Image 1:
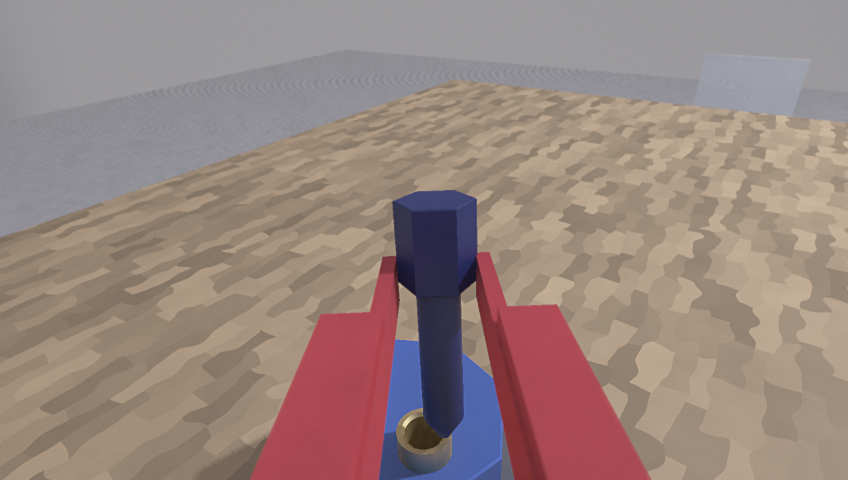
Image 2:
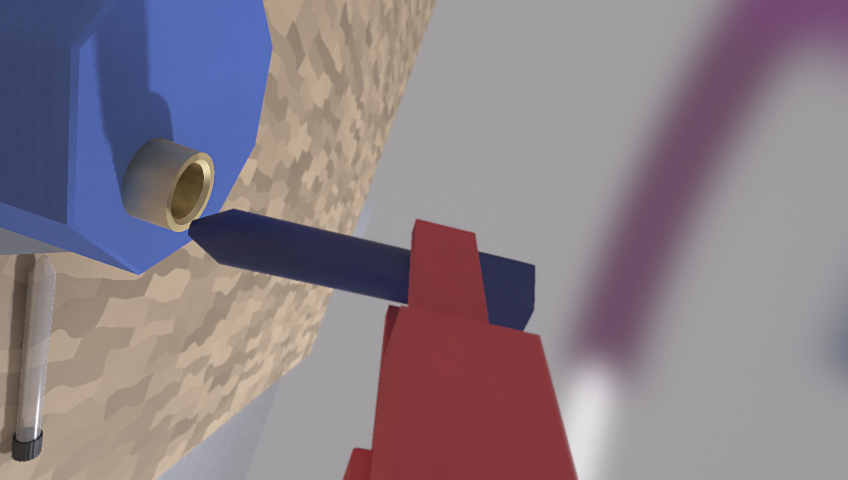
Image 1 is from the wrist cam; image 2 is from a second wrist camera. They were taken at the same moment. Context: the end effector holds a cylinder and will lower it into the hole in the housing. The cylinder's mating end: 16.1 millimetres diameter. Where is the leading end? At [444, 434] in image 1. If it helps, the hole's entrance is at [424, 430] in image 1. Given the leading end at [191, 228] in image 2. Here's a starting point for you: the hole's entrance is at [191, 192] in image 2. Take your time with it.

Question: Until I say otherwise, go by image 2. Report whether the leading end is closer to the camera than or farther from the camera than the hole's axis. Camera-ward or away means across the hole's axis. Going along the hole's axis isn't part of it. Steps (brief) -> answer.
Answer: Image 2: leading end at [191, 228], hole at [191, 192]
Image 1: leading end at [444, 434], hole at [424, 430]
Let g be the gap along the axis, d the offset away from image 2's camera, and s the offset downward in image 2
s ≈ 9.3 mm
In image 2 it looks 3.1 mm out along the axis: 0.9 g + 0.43 d - 0.01 s = 3.1
In image 1 it looks 8.1 mm across the axis (right is positive): 0.65 d + 0.76 s = 8.1
Solving: g = 2.8 mm, d = 1.6 mm
=> Farther

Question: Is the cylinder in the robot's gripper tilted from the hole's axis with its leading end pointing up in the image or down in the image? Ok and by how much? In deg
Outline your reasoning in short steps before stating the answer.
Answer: Leading end at [191, 228]
50 mm back along its center line: [367, 267]
If it were straight, that would be at [361, 287]
The difference has a component of 20.0 px up in the image
At about 3.51 px/mm, that's 20.0 / 3.51 = 5.7 mm
Its back end leans asin(5.7 / 50) = 7° that way, so its leading end points down in the image
=> Down, 7°

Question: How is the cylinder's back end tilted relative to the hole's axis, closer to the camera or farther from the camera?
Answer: Farther

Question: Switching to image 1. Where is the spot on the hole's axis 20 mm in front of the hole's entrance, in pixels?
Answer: [422, 395]

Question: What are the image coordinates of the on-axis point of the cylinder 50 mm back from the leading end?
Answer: [439, 324]

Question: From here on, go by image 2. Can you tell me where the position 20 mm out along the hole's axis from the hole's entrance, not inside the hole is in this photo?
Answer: [260, 216]

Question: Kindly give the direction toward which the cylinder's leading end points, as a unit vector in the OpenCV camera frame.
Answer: [-0.96, -0.23, -0.15]

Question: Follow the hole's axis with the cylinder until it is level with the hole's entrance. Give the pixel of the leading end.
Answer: [181, 224]

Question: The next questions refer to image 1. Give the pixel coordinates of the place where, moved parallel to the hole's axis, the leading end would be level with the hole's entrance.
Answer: [444, 438]
